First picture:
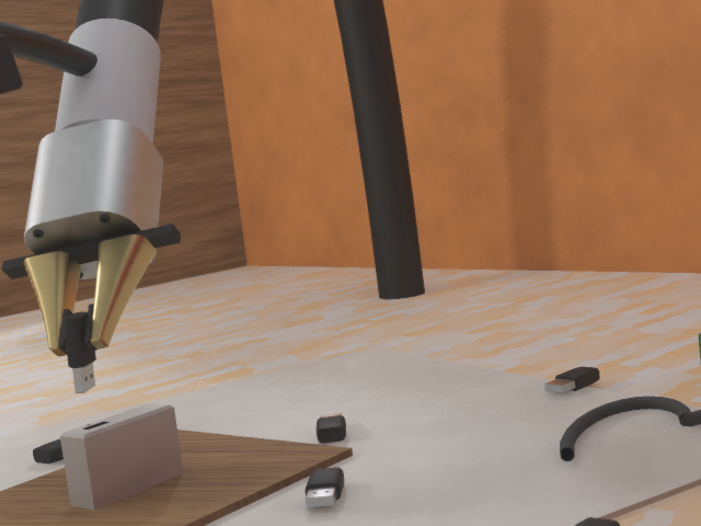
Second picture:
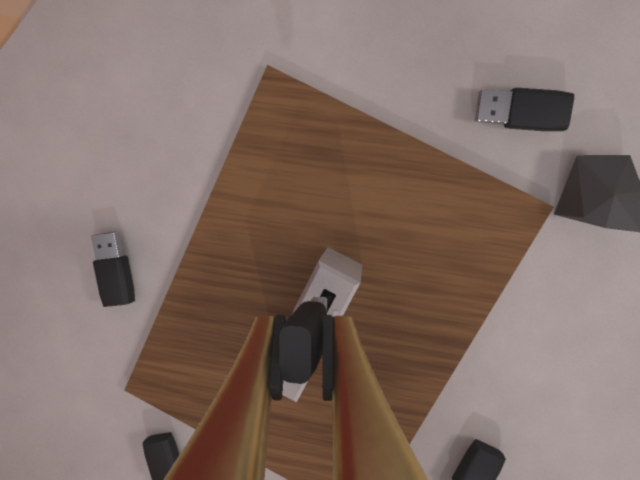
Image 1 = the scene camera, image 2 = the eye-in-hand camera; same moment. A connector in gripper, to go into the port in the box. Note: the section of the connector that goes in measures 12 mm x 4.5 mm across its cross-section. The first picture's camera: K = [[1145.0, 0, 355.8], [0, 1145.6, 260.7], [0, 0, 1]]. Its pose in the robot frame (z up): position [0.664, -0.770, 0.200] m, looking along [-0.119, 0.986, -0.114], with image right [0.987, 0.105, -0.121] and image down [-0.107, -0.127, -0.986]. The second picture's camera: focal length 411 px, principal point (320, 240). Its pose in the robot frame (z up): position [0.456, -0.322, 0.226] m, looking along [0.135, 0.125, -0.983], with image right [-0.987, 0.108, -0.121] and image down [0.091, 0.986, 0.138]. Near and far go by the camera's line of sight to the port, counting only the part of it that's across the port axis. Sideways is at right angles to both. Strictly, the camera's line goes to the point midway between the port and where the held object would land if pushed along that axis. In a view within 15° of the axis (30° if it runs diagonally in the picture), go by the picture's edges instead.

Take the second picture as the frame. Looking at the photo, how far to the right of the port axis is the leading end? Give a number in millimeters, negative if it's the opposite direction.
0.2
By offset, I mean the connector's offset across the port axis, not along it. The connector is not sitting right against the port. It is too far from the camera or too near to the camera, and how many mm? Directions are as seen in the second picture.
Too near to the camera, by 2.7 mm.
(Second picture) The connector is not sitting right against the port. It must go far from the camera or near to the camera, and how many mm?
Far from the camera, by 2.7 mm.
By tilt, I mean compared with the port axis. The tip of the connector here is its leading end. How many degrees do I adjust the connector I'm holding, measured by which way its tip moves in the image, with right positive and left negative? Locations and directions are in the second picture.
-4°
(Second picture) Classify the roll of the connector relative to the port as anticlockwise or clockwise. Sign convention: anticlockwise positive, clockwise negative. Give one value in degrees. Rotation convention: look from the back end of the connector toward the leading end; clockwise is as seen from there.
26
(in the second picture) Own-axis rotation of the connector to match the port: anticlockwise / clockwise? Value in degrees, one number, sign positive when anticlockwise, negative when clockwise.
-26
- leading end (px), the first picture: (85, 389)
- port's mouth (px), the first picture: (96, 425)
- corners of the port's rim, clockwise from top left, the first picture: (81, 429), (103, 421), (110, 422), (88, 429)
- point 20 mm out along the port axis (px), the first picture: (89, 382)
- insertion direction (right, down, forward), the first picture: [0.12, 0.99, 0.11]
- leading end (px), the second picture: (319, 315)
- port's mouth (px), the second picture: (322, 306)
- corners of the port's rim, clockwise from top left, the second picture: (324, 288), (336, 294), (321, 324), (308, 317)
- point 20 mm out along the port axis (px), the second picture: (315, 325)
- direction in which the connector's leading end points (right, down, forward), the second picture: [0.17, -0.10, 0.98]
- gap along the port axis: 17.4 mm
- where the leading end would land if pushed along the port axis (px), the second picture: (325, 299)
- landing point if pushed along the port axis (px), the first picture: (91, 427)
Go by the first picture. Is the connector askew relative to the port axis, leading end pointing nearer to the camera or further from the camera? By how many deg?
further, 3 degrees
